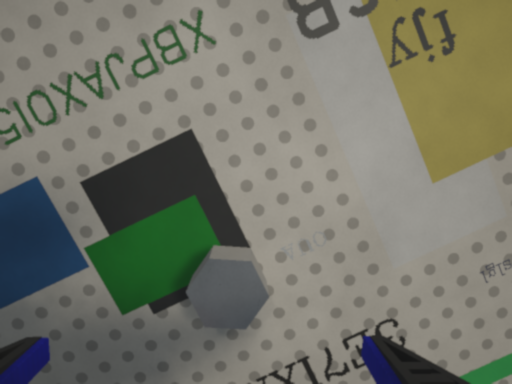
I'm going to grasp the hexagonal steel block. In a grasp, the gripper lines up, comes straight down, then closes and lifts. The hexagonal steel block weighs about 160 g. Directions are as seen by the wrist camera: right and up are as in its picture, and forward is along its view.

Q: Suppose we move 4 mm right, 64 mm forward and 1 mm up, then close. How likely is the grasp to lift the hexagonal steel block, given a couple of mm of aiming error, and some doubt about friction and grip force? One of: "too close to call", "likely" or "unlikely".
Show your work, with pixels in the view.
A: Open fingertips: (143, 283) and (327, 283)
Their height above the table: 7 mm
Way in: clear.
The fingers overlap it by 13 mm from their tips.
Width at the pads: 39 mm
Once gripped, the pads press on it head-on.
Weight: about 160 g
Center of mass: (229, 285), 0 mm horizontally from the middle of where it's gripped
The pads can hold that.
Answer: likely
